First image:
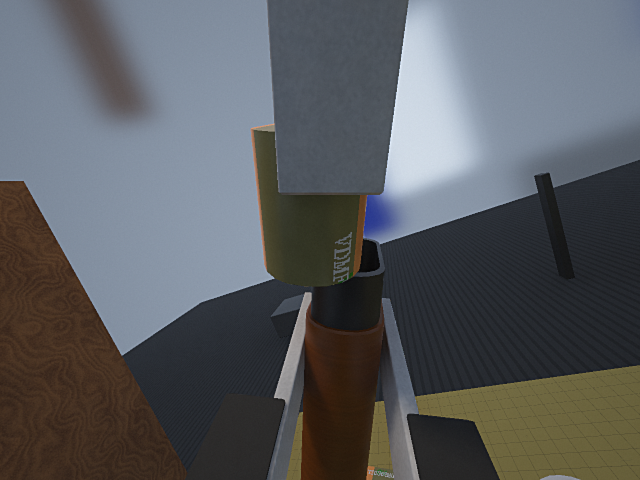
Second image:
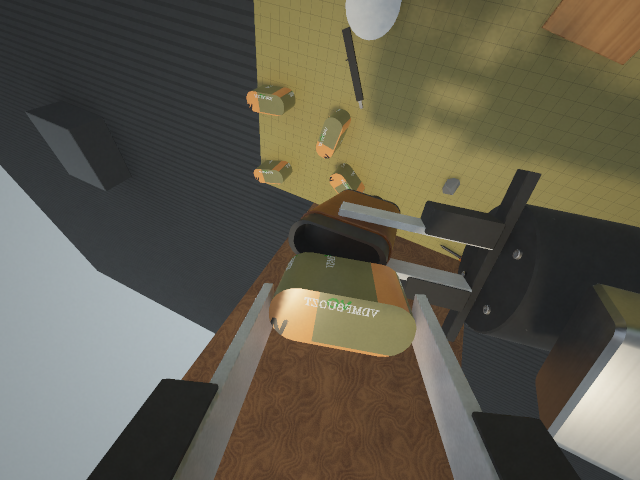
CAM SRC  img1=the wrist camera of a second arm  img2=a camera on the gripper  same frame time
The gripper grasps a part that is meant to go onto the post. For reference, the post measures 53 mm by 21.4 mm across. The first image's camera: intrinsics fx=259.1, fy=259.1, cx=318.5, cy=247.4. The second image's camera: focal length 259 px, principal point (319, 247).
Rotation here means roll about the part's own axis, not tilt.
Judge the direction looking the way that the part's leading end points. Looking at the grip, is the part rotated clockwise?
yes
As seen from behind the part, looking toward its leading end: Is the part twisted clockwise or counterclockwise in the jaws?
clockwise
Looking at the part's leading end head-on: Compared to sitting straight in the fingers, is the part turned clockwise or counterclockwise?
counterclockwise
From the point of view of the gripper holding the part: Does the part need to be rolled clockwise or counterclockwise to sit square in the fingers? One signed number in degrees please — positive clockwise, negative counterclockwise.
-7
